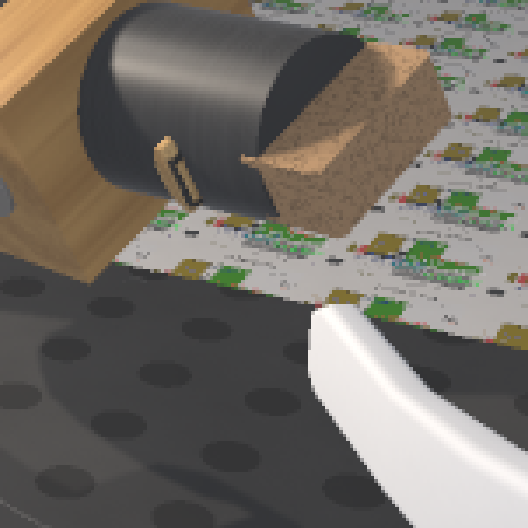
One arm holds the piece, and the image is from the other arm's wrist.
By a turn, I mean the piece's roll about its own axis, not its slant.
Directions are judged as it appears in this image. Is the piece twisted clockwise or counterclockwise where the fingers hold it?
Counterclockwise
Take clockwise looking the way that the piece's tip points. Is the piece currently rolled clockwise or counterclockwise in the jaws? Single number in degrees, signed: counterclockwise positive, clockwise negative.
-19
